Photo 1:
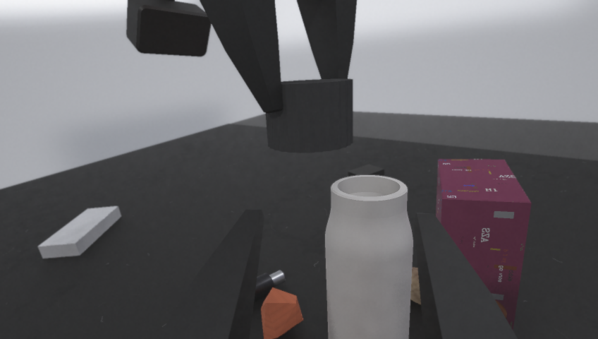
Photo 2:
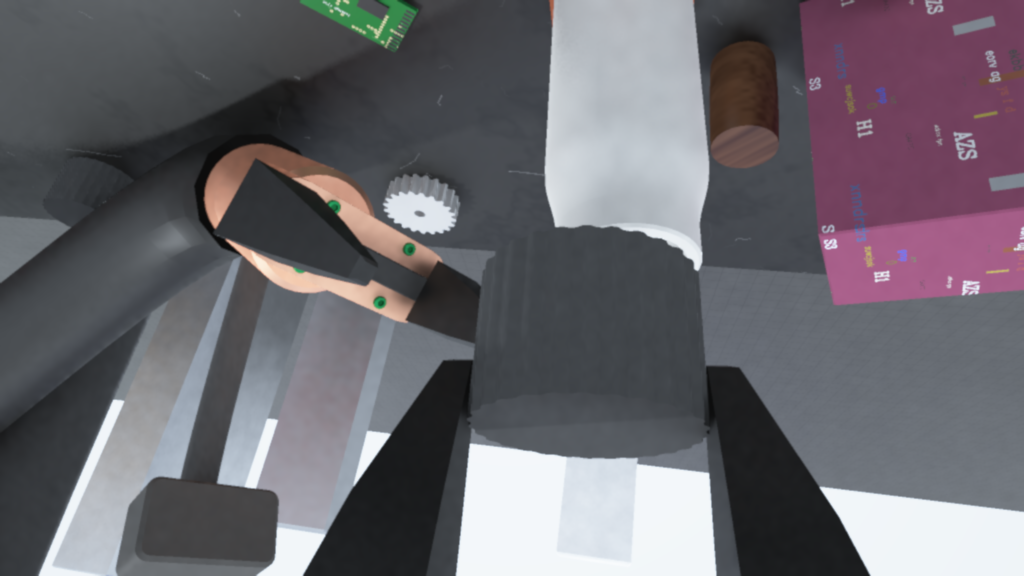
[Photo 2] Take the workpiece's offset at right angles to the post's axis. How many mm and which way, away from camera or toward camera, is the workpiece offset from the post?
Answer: 28.6 mm toward the camera.
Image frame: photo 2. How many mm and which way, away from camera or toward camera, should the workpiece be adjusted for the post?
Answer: 28.6 mm away from the camera.
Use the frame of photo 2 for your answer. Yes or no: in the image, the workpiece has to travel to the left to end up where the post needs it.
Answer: No
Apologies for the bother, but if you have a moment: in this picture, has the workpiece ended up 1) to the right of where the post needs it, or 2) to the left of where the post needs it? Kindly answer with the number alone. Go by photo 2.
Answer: 2
